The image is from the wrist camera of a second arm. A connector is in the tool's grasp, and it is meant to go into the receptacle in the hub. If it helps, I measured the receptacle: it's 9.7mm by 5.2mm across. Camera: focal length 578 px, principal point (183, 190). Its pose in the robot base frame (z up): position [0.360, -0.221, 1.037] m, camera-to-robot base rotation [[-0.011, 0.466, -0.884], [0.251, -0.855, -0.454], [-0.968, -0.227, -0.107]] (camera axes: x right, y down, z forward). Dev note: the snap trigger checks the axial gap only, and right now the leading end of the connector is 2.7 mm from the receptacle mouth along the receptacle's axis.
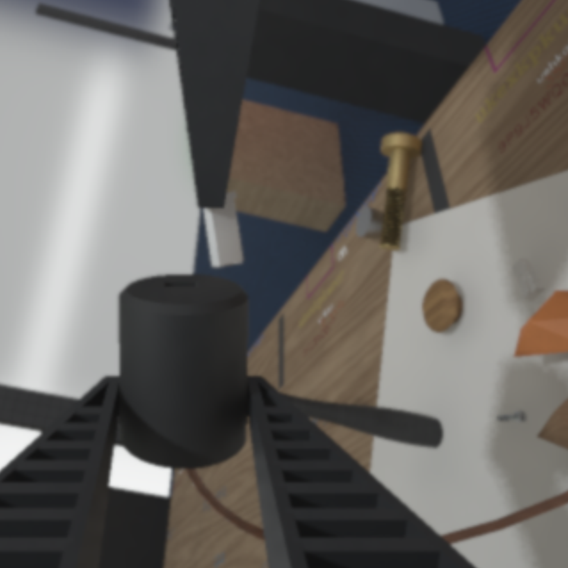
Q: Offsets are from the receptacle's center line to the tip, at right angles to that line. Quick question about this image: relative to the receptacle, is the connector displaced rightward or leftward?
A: It's displaced rightward.

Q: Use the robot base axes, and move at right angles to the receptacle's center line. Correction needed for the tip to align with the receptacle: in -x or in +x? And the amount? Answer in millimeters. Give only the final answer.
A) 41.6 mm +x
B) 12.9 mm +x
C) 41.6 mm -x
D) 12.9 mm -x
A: B

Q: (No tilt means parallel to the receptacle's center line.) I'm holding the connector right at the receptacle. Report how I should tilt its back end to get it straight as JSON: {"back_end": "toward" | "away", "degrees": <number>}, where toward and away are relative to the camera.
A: {"back_end": "toward", "degrees": 7.8}

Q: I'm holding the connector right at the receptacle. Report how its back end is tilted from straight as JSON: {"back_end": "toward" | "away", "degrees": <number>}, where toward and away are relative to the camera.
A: {"back_end": "away", "degrees": 7.8}

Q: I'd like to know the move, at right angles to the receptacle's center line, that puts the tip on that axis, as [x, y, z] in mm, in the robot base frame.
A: [12.9, 1.5, 15.2]

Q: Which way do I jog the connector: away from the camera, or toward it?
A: toward

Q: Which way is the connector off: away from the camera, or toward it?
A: away

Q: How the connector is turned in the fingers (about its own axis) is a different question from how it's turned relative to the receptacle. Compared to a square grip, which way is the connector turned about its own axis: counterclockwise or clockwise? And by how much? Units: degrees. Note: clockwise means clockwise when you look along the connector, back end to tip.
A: Unclear from this view: somewhere between 21.0 degrees counterclockwise and 50.0 degrees counterclockwise. A closer look or another angle would help.

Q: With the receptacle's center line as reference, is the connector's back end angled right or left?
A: left

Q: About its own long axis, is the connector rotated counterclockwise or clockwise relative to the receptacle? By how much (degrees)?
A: Unclear from this view: probably between 9.0 degrees counterclockwise and 38.0 degrees counterclockwise. I'd look again from closer, or from another side.

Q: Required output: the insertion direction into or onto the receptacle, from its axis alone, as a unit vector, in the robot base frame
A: [0.38, -0.89, -0.24]
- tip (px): (227, 264)
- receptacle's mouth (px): (180, 284)
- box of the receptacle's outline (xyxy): [163, 282, 198, 286]
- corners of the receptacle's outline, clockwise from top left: (164, 282), (197, 282), (198, 286), (163, 286)
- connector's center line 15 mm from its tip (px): (220, 216)
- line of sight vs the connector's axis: 84.8 degrees
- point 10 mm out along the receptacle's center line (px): (180, 249)
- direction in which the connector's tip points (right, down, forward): [0.15, 0.99, -0.05]
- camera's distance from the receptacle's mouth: 16.7 cm
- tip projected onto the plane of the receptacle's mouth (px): (227, 273)
